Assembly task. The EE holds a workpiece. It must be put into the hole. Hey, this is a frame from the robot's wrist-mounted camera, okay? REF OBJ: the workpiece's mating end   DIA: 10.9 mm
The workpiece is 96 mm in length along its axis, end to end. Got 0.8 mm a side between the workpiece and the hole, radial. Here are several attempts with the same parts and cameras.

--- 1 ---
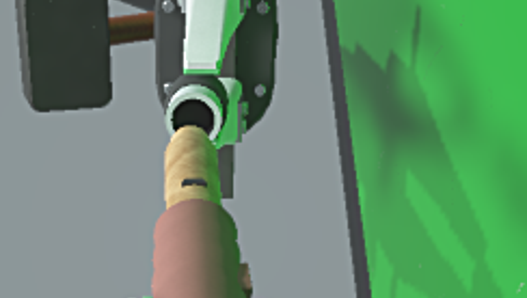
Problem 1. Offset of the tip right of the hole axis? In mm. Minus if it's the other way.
0.9
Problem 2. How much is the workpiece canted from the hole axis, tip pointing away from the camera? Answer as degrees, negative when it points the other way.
-4.2
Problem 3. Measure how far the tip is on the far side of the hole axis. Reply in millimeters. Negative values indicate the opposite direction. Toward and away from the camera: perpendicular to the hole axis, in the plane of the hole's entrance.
3.7
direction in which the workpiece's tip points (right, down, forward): [-0.05, -0.48, 0.88]

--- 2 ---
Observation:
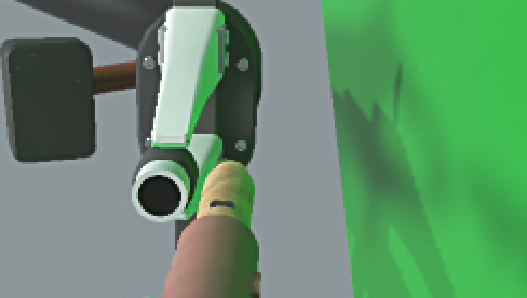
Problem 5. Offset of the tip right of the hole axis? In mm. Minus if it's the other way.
18.2
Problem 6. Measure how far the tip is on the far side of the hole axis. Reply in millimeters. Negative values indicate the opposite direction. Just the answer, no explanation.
-10.3
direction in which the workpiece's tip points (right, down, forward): [0.08, -0.37, 0.93]

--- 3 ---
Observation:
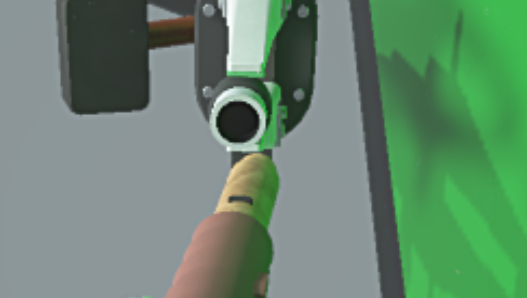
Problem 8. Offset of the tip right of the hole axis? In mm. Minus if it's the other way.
7.3
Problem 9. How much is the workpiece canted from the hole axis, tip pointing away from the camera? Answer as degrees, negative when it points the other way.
-1.5
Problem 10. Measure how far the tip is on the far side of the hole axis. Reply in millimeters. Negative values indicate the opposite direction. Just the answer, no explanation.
10.3
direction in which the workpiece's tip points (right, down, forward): [0.16, -0.39, 0.91]

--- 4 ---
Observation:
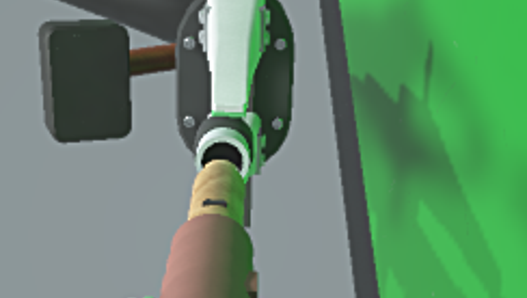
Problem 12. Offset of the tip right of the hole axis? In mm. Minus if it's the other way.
0.0
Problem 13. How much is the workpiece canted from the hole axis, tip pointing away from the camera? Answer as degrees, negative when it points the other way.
0.0
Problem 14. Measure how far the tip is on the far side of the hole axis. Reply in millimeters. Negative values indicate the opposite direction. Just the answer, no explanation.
0.0
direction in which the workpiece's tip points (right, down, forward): [0.04, -0.38, 0.93]

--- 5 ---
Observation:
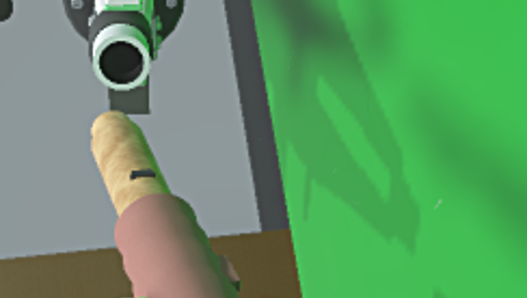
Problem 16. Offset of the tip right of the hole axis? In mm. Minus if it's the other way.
-2.6
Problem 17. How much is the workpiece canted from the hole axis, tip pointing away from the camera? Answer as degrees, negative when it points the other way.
0.7
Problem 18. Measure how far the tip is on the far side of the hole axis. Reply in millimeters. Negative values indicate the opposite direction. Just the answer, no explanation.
11.5
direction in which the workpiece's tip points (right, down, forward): [-0.28, -0.52, 0.81]

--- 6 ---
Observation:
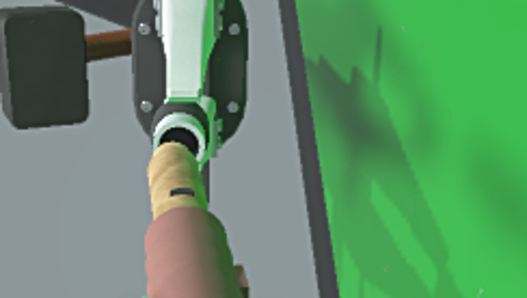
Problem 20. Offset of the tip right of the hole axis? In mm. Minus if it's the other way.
-1.4
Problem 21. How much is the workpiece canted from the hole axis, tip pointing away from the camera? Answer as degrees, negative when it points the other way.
-1.5
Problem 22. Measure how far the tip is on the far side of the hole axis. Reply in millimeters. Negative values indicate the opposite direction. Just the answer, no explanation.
-3.2
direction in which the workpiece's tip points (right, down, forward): [-0.10, -0.43, 0.90]

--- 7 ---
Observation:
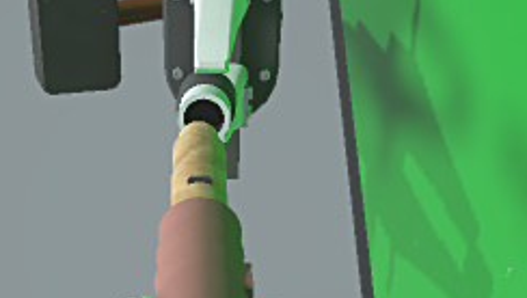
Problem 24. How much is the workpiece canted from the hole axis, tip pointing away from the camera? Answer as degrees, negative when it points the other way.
-2.5
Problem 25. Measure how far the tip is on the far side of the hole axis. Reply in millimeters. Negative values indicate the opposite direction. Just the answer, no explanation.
-2.1
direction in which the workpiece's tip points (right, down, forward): [-0.02, -0.49, 0.87]

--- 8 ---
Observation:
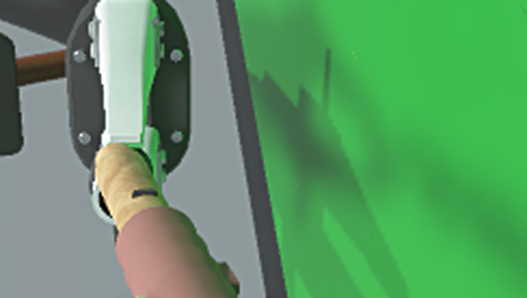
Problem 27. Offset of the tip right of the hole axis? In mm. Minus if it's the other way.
-2.1
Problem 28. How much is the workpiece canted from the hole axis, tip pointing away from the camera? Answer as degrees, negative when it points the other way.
-1.1
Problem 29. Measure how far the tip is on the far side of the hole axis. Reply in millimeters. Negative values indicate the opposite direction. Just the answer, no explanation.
-11.2
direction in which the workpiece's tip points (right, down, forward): [-0.28, -0.42, 0.86]
